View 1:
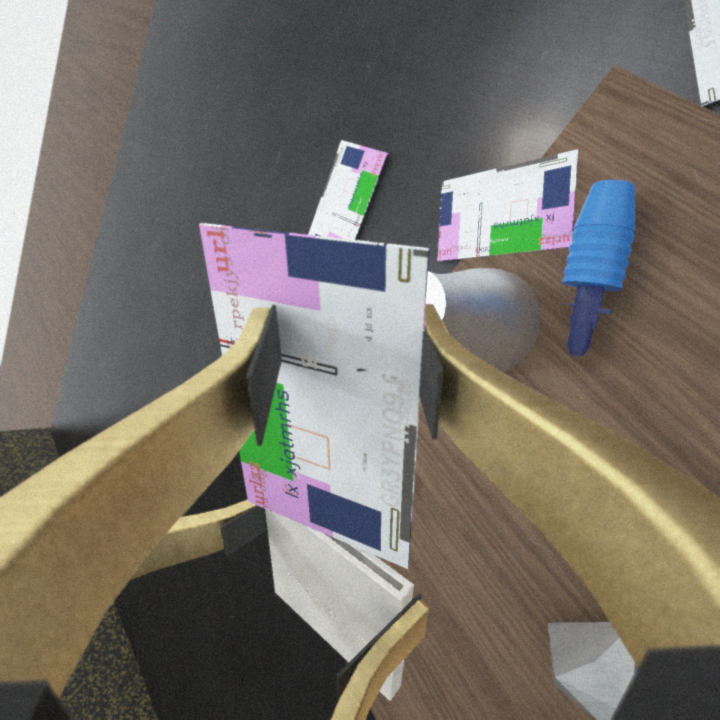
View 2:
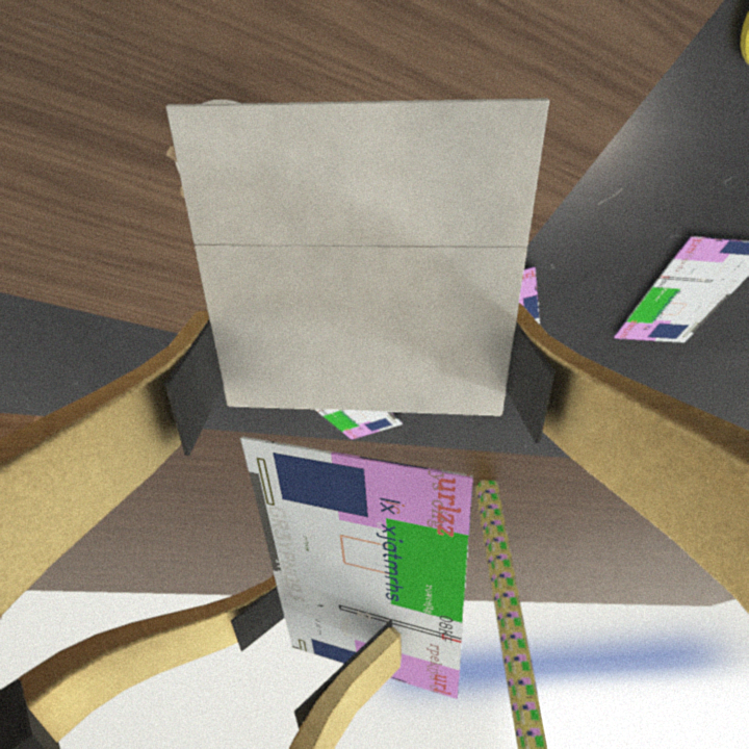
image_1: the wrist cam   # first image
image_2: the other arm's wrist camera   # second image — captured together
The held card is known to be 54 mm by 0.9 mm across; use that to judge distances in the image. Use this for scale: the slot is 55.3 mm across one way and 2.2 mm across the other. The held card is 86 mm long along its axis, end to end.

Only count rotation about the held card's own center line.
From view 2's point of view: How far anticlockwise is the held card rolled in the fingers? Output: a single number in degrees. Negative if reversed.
29
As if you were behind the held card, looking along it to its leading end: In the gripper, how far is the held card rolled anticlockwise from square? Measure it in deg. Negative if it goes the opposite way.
-29
